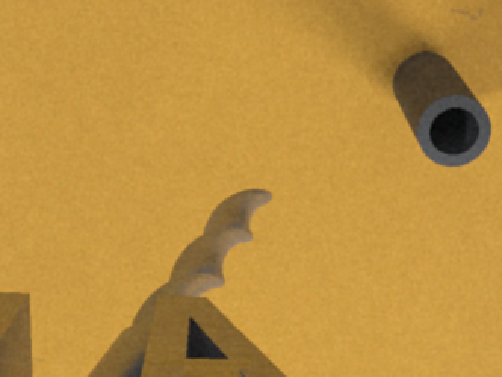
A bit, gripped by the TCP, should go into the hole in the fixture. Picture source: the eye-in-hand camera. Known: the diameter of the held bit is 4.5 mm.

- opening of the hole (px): (454, 131)
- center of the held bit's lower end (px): (250, 199)
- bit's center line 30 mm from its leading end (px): (168, 319)
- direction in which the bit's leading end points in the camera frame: [0.22, -0.30, 0.93]
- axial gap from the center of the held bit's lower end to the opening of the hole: 8.4 mm
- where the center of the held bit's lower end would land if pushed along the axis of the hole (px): (249, 172)
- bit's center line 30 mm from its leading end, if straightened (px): (258, 331)

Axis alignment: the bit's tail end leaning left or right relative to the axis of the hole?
left

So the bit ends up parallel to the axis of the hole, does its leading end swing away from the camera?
no

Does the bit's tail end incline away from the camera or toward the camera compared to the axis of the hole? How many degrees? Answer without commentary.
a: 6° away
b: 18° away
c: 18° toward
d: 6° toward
d
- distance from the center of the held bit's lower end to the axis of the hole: 21.5 mm
